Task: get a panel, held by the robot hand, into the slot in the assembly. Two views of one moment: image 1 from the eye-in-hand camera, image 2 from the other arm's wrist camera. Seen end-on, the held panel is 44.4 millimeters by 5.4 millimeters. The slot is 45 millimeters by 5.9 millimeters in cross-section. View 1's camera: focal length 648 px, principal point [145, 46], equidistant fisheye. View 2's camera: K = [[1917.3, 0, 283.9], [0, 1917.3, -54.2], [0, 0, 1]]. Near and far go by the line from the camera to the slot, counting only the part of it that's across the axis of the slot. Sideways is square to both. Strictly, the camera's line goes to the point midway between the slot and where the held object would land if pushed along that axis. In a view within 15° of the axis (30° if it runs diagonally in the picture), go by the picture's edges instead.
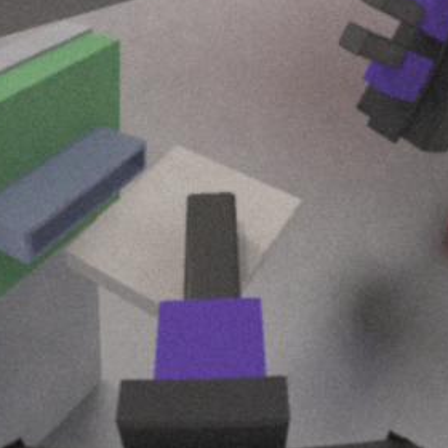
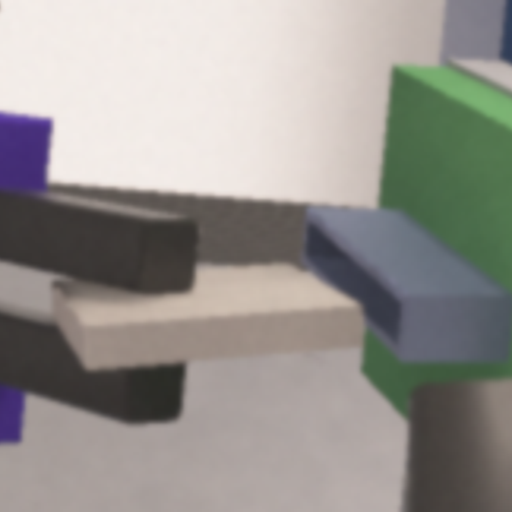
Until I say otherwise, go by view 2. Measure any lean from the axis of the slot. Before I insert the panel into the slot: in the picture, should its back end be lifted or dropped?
Lifted
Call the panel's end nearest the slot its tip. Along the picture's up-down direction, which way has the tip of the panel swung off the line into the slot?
Upward
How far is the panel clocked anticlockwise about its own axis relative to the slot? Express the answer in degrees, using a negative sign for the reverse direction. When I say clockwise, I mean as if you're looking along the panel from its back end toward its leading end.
9
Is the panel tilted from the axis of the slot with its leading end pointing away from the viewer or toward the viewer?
Toward
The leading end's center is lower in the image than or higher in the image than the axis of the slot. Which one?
Lower
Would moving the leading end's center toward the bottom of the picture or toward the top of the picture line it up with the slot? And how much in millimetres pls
3.4 mm up
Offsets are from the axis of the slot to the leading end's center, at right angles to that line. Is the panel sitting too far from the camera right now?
No
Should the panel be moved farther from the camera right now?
Yes
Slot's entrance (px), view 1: [93, 197]
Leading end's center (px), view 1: [125, 200]
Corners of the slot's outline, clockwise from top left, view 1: [30, 234], [143, 147], [143, 167], [33, 256]
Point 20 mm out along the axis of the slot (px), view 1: [167, 224]
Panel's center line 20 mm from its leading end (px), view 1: [196, 237]
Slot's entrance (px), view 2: [349, 277]
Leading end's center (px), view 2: [323, 301]
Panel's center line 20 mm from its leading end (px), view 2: [182, 312]
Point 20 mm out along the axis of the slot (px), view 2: [214, 274]
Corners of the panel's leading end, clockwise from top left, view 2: [288, 263], [362, 305], [364, 347], [289, 299]
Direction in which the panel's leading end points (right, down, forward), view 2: [0.98, -0.03, 0.21]
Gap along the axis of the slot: 5.3 mm
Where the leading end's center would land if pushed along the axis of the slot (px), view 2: [359, 302]
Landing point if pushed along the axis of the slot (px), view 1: [106, 194]
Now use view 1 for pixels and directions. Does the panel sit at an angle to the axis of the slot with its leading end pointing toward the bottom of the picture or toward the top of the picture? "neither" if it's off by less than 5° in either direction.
Up
